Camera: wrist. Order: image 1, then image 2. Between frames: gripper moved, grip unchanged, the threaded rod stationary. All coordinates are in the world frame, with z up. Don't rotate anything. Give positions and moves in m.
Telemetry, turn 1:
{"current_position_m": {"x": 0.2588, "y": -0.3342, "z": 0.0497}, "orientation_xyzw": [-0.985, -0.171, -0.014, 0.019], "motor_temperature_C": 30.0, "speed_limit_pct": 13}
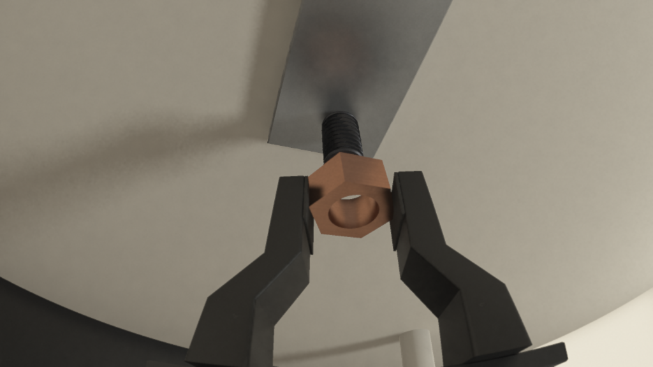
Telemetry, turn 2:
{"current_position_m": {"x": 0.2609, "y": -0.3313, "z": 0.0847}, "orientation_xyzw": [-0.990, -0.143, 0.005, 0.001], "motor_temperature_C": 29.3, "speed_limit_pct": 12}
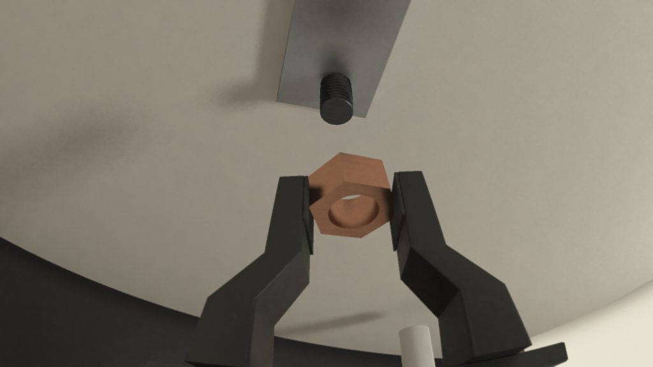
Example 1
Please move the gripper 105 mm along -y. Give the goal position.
{"x": 0.2609, "y": -0.4363, "z": 0.0847}
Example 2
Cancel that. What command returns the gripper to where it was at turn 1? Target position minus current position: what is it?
{"x": -0.0021, "y": -0.0029, "z": -0.0350}
